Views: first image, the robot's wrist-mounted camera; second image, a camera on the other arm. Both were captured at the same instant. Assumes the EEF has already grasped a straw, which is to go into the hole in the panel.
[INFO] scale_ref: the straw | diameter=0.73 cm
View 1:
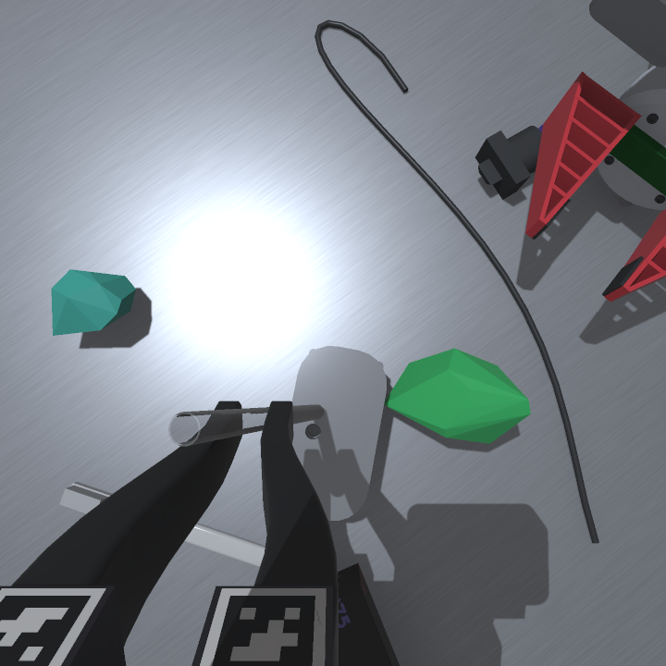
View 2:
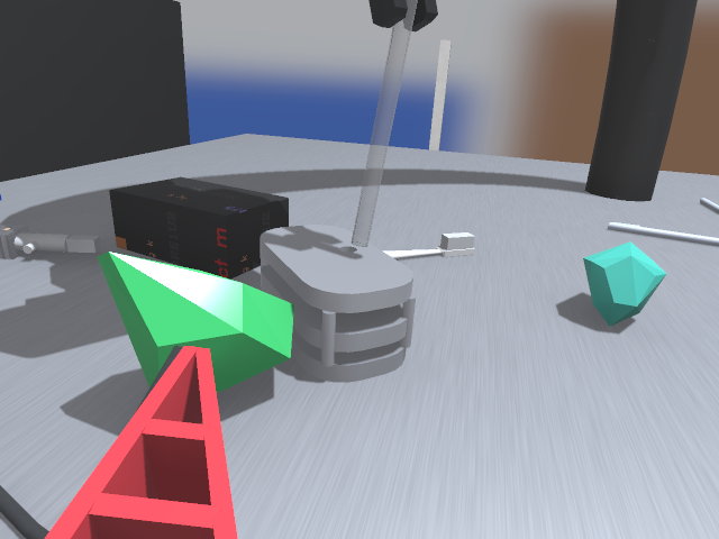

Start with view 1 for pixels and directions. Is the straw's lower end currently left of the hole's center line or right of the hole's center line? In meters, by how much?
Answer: right, 0.002 m
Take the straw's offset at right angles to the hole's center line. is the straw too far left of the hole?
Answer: no
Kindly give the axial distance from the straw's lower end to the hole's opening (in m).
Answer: 0.006 m
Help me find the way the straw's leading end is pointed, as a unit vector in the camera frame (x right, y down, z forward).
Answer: [0.17, 0.13, 0.98]
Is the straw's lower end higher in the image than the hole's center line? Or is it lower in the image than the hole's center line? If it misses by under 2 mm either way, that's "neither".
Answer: higher
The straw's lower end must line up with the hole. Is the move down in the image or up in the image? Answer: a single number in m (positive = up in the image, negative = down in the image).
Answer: -0.010
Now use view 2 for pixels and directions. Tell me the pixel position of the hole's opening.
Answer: [348, 249]
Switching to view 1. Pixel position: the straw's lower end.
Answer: [316, 411]
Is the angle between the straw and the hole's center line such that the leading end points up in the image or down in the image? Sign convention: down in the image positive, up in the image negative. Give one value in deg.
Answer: 1
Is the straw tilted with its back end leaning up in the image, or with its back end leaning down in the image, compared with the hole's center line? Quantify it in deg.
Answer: up, 1°
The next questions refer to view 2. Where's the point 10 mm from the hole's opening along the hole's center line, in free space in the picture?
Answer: [349, 228]
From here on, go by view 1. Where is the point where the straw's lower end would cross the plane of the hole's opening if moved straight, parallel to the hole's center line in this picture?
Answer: [317, 411]
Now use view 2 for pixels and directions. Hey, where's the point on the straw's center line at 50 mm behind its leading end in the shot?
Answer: [382, 125]
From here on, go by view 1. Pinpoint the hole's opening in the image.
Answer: [313, 431]
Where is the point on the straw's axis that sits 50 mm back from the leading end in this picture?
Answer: [291, 415]
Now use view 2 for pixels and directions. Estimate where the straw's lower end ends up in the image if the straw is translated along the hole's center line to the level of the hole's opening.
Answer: [358, 256]
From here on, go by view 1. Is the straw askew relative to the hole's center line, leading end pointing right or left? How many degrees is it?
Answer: right, 9°
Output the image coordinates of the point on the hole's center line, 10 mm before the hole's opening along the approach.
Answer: [312, 433]
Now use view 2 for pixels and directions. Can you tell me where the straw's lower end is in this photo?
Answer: [359, 244]
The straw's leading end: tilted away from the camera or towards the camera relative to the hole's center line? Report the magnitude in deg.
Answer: towards, 5°
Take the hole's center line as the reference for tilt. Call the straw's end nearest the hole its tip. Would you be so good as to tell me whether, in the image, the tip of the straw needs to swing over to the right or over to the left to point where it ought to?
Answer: It needs to swing 8° over to the right.
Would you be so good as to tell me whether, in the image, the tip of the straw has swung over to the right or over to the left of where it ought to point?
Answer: It has swung 8° over to the left.
